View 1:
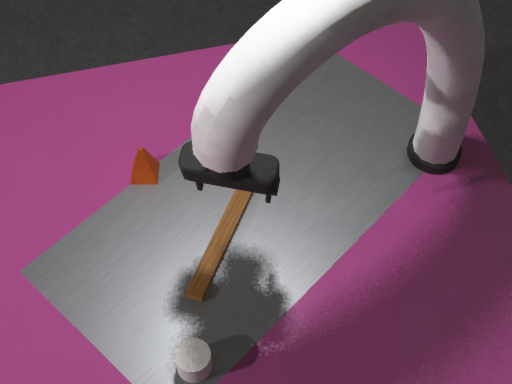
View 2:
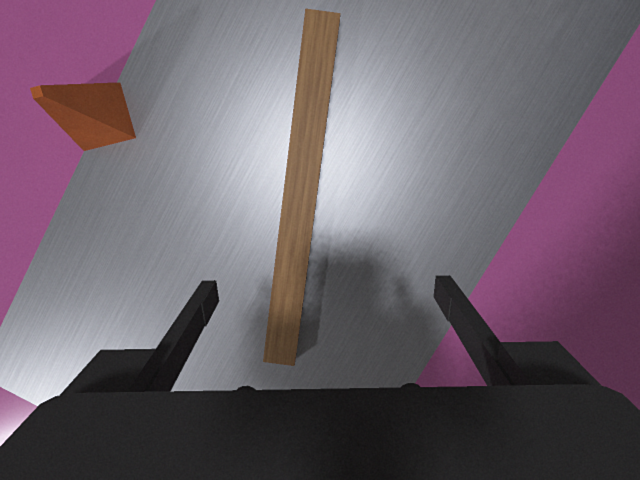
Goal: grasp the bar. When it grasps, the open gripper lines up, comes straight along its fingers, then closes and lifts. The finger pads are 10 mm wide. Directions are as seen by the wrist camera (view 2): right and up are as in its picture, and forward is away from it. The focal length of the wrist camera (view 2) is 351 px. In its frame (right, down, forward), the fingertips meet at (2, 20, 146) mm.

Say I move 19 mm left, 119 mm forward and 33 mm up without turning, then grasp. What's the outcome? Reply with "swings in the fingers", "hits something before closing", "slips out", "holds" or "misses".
misses

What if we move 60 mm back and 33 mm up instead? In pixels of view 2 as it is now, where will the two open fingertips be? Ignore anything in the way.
(147, 190) and (514, 181)

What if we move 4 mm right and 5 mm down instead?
(228, 303) and (444, 298)

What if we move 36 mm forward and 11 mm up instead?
(238, 259) and (411, 255)

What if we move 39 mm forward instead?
(239, 280) and (410, 276)
